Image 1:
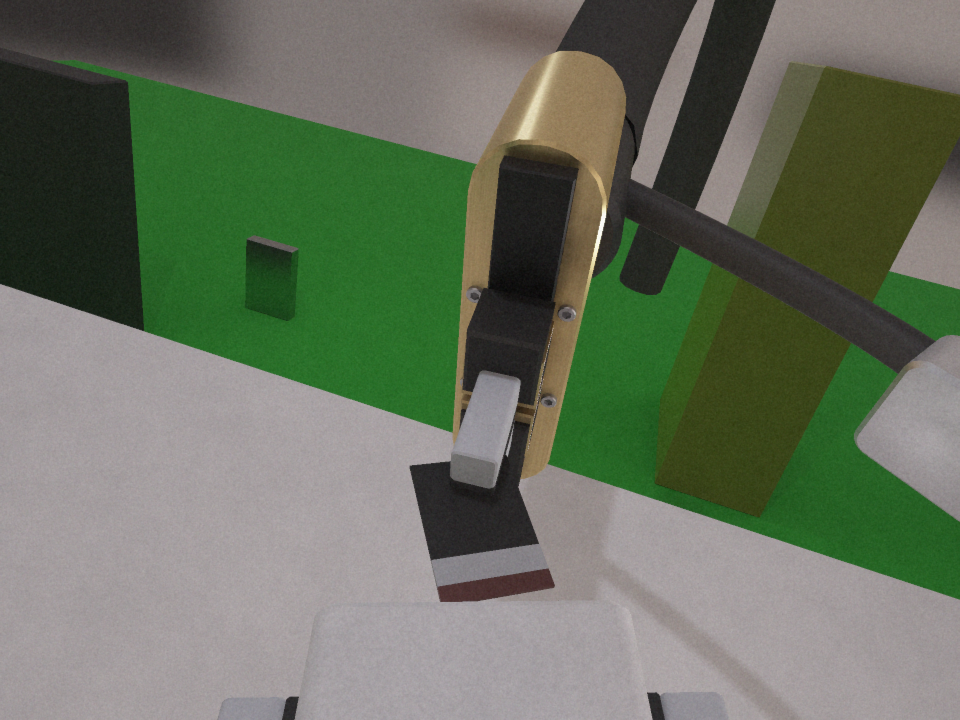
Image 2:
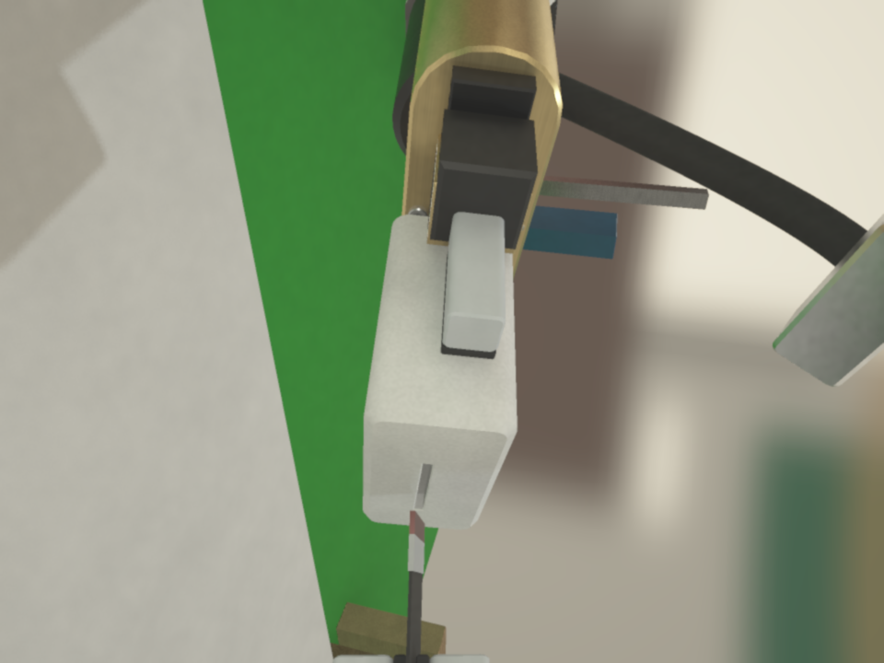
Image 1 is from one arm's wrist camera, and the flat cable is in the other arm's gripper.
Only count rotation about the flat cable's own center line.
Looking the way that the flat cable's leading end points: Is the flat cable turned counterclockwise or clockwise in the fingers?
counterclockwise
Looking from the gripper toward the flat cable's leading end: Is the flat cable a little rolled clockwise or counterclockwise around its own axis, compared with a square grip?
counterclockwise
